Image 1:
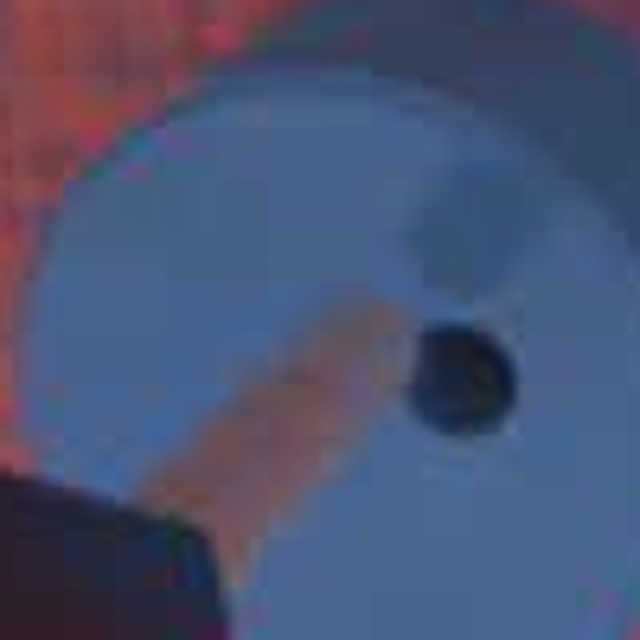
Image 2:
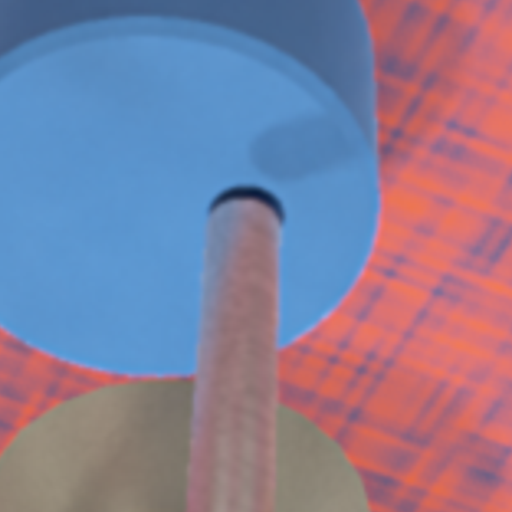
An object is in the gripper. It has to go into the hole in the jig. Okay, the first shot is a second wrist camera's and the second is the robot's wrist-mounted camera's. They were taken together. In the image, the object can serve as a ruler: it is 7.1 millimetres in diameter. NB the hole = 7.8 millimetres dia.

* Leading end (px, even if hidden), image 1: (364, 341)
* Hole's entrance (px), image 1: (457, 380)
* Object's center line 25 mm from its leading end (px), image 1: (205, 512)
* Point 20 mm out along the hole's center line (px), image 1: (348, 511)
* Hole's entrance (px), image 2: (246, 215)
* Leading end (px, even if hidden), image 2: (243, 223)
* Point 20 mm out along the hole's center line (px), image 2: (240, 360)
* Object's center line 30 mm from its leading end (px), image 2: (232, 468)
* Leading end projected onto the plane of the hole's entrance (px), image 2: (245, 165)
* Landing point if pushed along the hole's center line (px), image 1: (412, 290)
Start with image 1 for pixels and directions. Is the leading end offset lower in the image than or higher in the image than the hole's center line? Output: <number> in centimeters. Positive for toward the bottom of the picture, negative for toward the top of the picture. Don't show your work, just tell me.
-0.5
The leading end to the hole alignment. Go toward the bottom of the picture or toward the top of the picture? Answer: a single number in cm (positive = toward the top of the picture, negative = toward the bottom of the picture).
-0.5
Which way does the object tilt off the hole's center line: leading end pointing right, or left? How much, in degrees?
0.0°
